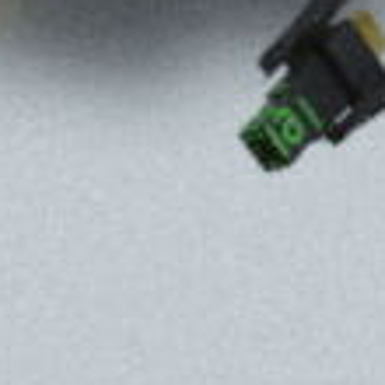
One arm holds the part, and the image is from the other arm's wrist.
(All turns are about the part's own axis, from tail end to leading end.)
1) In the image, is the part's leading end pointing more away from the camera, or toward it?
Toward

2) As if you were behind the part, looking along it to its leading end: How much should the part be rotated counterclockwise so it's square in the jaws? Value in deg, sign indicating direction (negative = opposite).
-20

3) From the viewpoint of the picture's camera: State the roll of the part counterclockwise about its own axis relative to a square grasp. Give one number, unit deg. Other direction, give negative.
-20

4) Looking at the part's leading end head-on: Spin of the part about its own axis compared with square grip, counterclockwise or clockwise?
Clockwise

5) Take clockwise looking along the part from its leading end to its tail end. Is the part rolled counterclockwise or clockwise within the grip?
Clockwise
